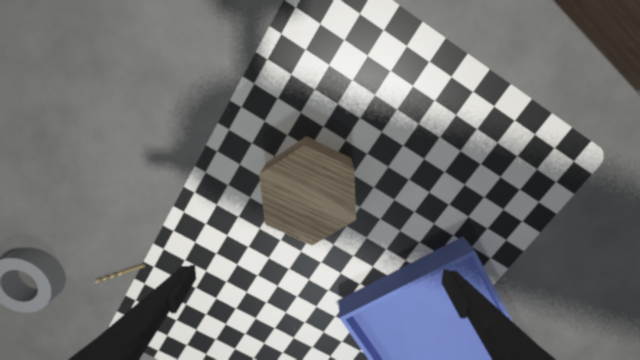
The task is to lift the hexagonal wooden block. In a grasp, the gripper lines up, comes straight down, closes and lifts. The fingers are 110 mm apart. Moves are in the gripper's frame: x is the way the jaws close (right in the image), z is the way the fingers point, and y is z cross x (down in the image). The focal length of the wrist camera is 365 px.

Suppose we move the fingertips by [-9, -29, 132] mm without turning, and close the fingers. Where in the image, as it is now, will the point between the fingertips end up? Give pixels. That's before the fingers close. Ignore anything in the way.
[309, 146]

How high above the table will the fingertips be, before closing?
17 mm

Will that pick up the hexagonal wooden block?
No.

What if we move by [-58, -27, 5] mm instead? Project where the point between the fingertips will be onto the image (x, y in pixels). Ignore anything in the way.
[187, 210]

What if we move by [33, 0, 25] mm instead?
[384, 248]
